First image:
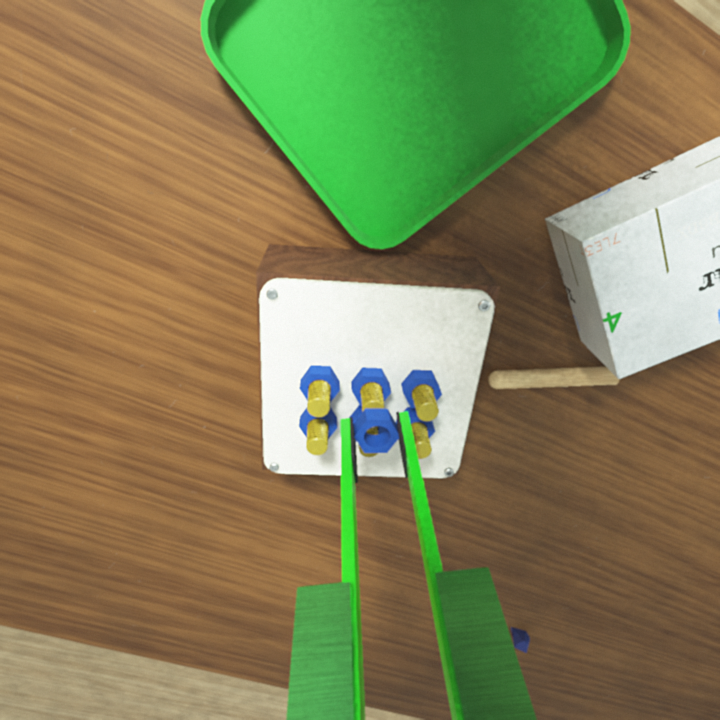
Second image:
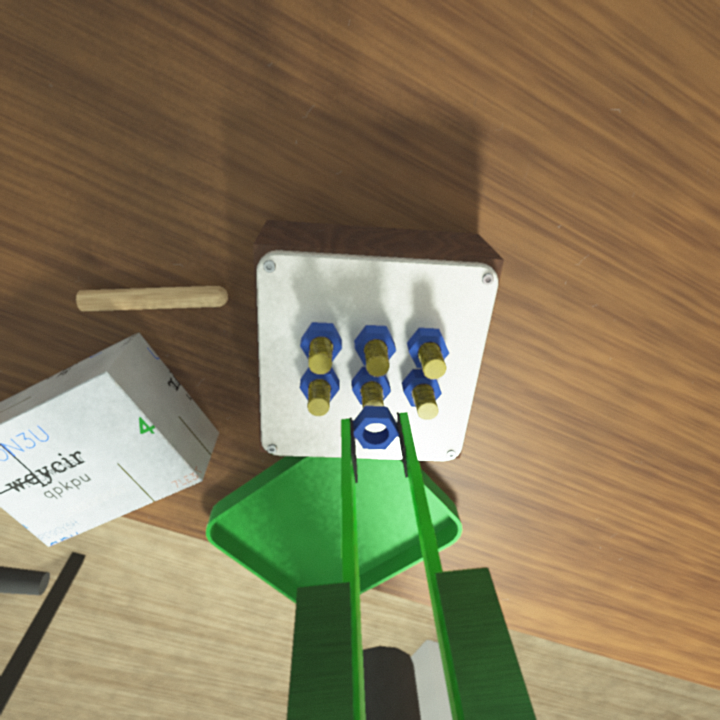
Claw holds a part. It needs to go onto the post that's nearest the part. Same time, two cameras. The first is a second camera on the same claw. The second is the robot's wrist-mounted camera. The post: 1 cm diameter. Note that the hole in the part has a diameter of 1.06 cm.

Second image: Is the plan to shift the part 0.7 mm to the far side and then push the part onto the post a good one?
Yes. It's already straight, so go ahead.
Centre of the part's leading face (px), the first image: (375, 424)
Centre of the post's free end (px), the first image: (373, 410)
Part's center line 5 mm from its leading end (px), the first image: (376, 431)
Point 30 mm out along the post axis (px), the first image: (378, 456)
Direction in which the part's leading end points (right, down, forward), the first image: [-0.07, -0.46, 0.89]
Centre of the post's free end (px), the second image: (373, 409)
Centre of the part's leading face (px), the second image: (375, 421)
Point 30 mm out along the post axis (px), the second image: (378, 455)
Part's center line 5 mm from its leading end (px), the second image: (375, 428)
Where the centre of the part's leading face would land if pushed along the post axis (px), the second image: (373, 408)
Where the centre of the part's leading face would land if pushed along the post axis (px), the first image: (373, 411)
